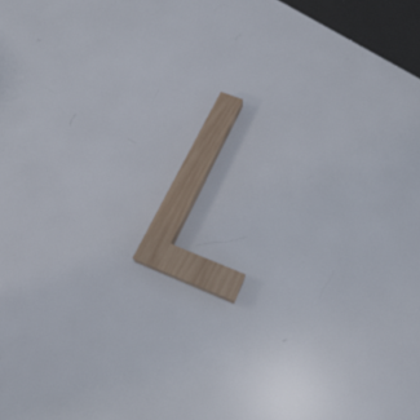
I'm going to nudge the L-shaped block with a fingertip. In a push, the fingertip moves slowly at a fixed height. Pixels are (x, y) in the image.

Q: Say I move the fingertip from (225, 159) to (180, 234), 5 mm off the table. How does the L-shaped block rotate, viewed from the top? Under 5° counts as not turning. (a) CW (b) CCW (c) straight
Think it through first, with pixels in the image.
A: In the image, it goes mostly down.
The center of mass is at (195, 200).
The push's line passes through the center of mass.
Pushing down, through the center of mass, slides it with almost no turn.
Answer: c
